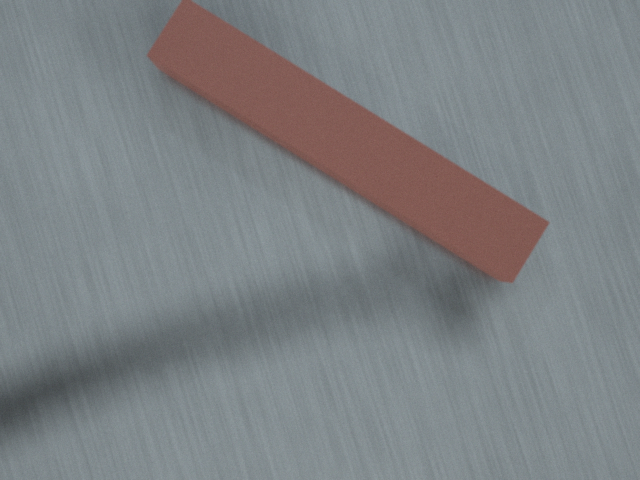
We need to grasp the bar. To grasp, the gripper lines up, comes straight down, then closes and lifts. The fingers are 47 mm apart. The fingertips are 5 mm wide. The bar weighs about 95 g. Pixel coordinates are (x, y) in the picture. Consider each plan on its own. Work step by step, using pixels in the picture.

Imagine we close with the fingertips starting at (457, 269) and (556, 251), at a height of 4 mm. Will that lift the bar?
Way in: clear.
The fingers overlap it by 13 mm from their tips.
They meet a corner or a slope.
That's too steep for friction to hold.
Answer: No.

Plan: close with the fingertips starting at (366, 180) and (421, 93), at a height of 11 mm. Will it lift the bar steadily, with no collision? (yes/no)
Way in: a finger hits the bar at (372, 180).
Answer: no

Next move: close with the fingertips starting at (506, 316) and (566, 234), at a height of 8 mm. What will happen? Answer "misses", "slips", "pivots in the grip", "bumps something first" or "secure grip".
Way in: clear.
Between the pads: nothing. They close 7 mm to the side of it.
Answer: misses

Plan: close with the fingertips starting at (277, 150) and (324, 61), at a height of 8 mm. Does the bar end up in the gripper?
Way in: clear.
The fingers overlap it by 10 mm from their tips.
Width at the pads: 31 mm
Once gripped, the pads press on it about 5° from head-on.
Weight: about 95 g
Center of mass: (346, 142), 27 mm horizontally from the middle of where it's gripped
The pads can hold that.
Answer: Yes.

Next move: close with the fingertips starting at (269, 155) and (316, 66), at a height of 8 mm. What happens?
Way in: clear.
The fingers overlap it by 10 mm from their tips.
Width at the pads: 31 mm
Once gripped, the pads press on it about 5° from head-on.
Weight: about 95 g
Center of mass: (346, 142), 29 mm horizontally from the middle of where it's gripped
The pads can hold that.
Answer: It's held firmly, and lifts cleanly.

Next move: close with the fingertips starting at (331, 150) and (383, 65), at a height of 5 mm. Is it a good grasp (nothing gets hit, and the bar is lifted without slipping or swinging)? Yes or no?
Way in: a finger hits the bar at (336, 147).
Answer: No
